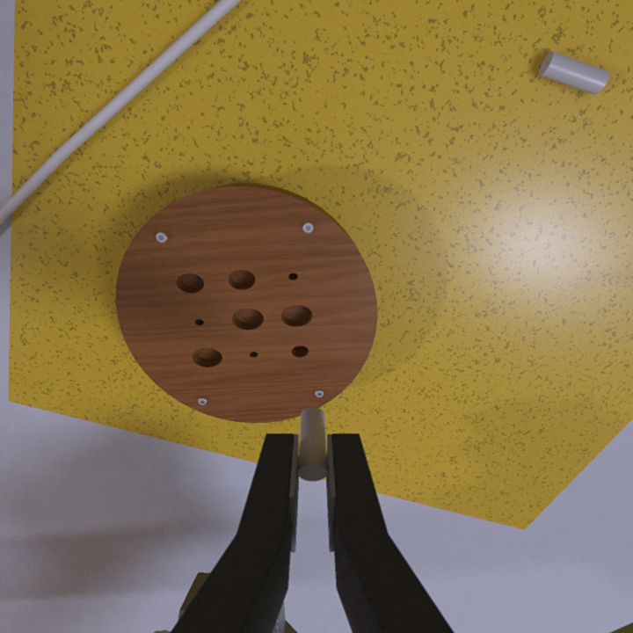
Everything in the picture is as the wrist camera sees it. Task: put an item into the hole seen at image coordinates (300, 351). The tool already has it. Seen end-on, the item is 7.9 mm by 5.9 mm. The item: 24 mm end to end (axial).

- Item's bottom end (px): (312,414)
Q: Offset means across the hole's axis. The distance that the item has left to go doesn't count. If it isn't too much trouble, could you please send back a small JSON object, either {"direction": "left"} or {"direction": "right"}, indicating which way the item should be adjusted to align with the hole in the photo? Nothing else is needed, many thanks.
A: {"direction": "left"}
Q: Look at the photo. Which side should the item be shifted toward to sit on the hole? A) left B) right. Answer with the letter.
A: A
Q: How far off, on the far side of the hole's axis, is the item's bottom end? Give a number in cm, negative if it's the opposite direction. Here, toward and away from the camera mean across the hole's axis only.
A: -0.47
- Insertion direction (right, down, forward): [-0.03, -0.42, 0.91]
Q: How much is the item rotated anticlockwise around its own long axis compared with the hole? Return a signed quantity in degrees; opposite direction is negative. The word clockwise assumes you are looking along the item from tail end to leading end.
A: -4
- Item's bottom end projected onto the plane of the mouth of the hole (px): (310,342)
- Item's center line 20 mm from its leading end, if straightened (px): (314,463)
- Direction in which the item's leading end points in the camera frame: [-0.01, -0.36, 0.93]
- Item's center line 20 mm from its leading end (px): (312,460)
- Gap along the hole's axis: 4.87 cm
